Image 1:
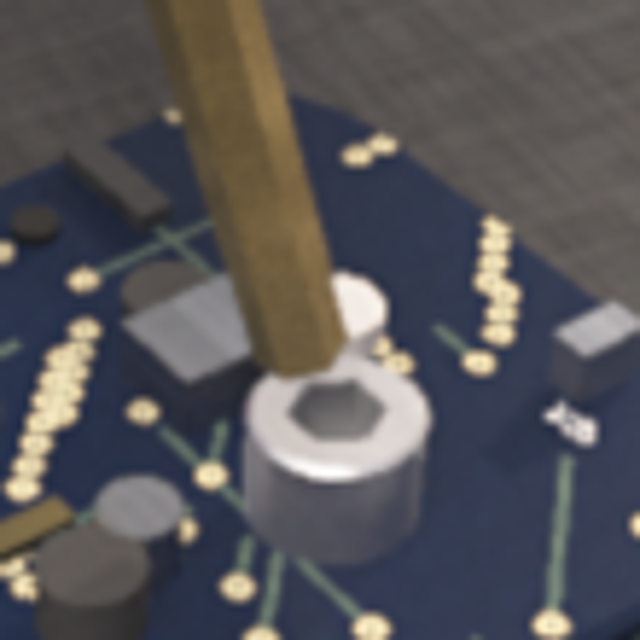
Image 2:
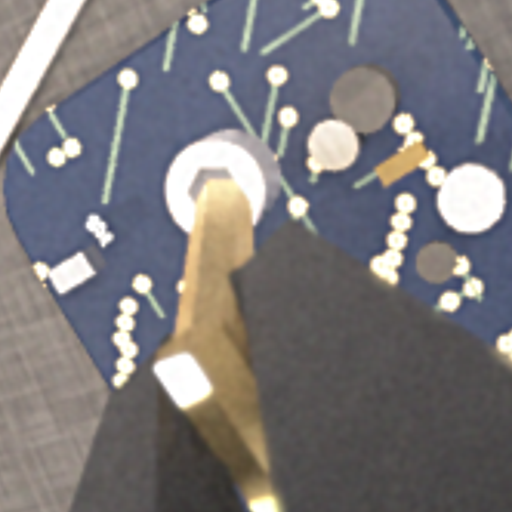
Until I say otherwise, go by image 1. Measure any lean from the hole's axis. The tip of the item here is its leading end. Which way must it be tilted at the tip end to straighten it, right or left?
left
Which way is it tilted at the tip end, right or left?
right
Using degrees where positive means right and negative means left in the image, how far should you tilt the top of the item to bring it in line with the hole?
15°
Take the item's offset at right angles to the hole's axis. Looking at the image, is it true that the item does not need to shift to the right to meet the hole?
No
